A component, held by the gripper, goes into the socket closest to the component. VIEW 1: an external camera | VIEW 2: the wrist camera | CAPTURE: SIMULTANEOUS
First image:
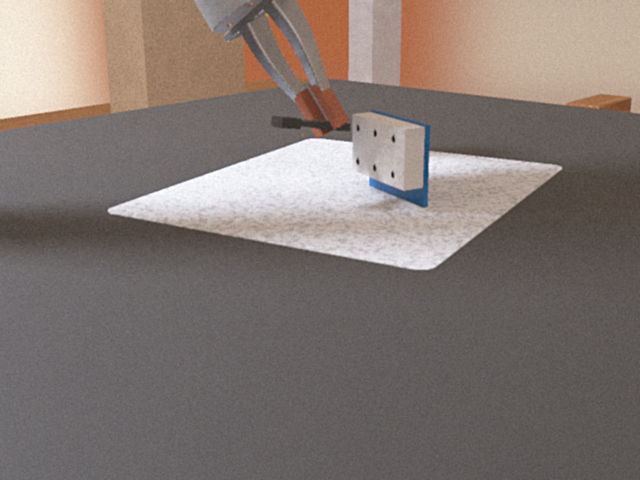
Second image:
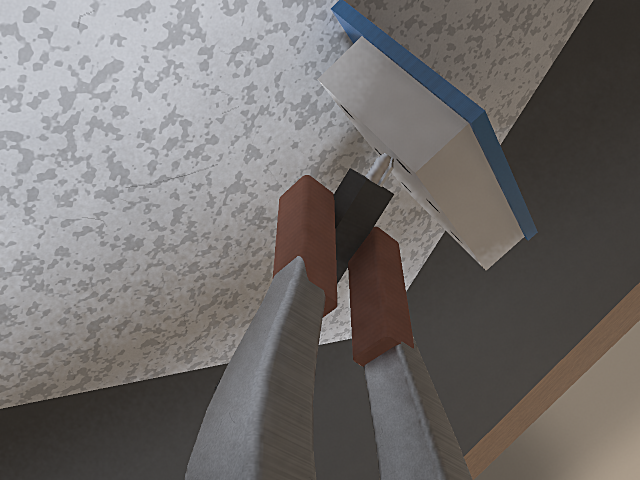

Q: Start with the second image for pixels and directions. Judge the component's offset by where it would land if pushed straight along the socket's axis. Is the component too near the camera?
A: Yes

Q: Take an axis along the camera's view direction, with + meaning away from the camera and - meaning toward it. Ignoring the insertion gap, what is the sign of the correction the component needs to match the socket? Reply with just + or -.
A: +

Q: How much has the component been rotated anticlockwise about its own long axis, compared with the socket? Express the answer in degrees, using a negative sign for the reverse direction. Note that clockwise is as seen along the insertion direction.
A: +2

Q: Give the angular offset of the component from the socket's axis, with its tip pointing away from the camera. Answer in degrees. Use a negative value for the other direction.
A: -4
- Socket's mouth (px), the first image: x=358, y=128
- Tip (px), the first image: x=351, y=126
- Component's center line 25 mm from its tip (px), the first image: x=328, y=125
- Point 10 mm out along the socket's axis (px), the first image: x=346, y=129
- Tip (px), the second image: x=388, y=155
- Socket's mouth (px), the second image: x=403, y=166
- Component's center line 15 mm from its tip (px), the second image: x=356, y=207
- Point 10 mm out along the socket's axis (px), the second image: x=374, y=192
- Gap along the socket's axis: 1.3 mm
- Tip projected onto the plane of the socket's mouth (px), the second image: x=392, y=151
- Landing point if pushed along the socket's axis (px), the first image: x=353, y=126
